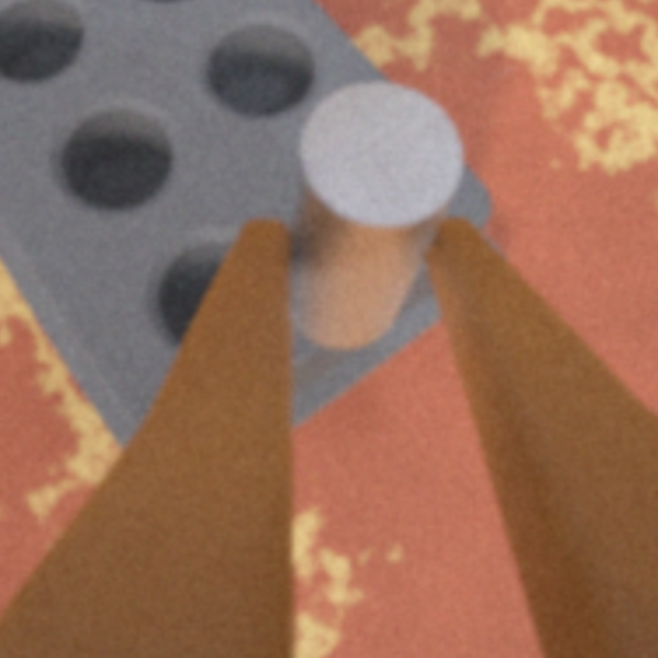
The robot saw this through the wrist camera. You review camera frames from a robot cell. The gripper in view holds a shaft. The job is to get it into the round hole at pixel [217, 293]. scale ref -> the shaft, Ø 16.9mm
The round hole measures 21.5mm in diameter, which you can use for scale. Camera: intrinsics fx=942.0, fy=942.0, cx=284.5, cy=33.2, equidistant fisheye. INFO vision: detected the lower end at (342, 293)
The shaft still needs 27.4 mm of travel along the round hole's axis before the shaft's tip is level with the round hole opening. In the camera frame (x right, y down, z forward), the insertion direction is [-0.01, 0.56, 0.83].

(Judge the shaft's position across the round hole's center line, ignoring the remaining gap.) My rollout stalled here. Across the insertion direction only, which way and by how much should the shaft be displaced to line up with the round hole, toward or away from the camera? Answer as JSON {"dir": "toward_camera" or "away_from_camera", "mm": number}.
{"dir": "away_from_camera", "mm": 8.5}

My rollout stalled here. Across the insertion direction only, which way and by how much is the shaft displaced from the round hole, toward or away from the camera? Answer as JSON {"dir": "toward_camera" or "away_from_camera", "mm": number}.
{"dir": "toward_camera", "mm": 8.5}
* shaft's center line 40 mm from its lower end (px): (378, 167)
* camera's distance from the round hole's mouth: 16.6 cm
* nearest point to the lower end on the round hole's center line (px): (208, 236)

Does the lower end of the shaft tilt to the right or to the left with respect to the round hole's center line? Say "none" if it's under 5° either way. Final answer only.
none
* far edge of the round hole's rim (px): (220, 237)
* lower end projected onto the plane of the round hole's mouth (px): (330, 342)
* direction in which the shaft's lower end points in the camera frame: [-0.04, 0.58, 0.81]
